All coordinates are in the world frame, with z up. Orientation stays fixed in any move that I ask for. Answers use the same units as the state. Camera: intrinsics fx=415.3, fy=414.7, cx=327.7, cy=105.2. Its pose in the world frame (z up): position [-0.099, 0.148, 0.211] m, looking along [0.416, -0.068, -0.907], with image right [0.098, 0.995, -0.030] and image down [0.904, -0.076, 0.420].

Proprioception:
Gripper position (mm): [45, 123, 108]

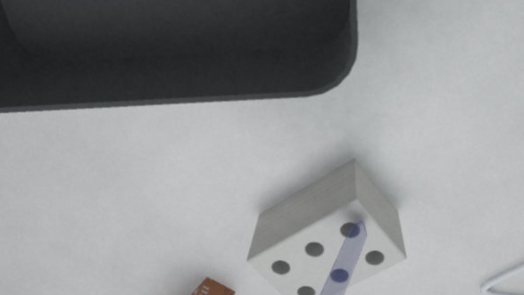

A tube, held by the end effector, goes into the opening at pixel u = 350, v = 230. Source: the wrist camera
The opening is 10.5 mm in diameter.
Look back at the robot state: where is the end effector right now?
[45, 123, 108]
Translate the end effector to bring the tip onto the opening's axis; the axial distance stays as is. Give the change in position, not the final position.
[5, -7, 0]
